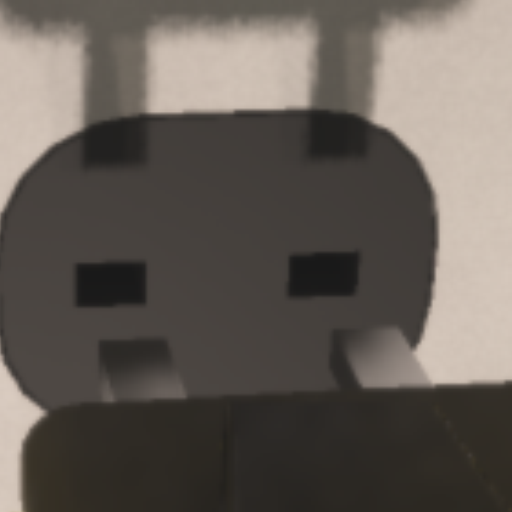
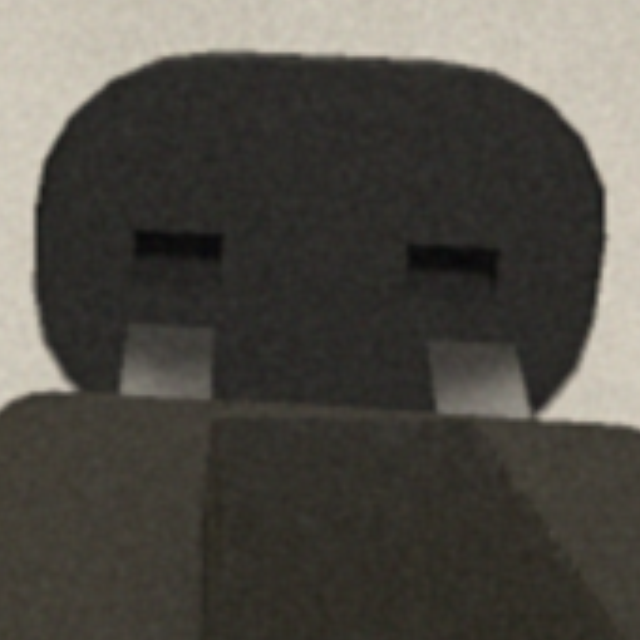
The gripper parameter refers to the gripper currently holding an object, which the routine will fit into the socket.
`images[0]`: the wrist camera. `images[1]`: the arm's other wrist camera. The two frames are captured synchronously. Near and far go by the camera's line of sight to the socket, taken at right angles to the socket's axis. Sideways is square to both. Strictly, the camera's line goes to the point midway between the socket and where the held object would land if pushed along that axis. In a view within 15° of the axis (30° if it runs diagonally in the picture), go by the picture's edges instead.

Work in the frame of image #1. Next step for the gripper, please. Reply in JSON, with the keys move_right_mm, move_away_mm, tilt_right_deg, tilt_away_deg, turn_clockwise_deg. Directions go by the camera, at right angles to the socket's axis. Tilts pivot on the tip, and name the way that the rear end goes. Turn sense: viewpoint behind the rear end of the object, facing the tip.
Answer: {"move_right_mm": 0.0, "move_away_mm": 0.0, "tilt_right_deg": 0, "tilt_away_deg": 0, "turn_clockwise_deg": 0}

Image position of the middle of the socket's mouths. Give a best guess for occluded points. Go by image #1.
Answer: [217, 279]

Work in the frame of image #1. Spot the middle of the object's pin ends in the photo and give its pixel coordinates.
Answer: [247, 349]

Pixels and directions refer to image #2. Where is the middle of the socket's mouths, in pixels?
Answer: [313, 266]

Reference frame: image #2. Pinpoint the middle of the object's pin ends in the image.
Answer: [317, 354]

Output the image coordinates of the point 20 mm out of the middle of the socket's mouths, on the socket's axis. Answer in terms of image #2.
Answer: [319, 389]

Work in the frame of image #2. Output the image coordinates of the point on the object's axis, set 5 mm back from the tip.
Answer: [319, 387]

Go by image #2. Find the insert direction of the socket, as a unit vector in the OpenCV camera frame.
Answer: [0.11, -0.43, 0.90]

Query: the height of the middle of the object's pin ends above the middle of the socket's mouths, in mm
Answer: 15 mm

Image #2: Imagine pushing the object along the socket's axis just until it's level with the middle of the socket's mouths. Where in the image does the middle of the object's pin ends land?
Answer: [313, 266]

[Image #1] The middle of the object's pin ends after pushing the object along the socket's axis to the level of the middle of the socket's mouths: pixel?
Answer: [217, 279]
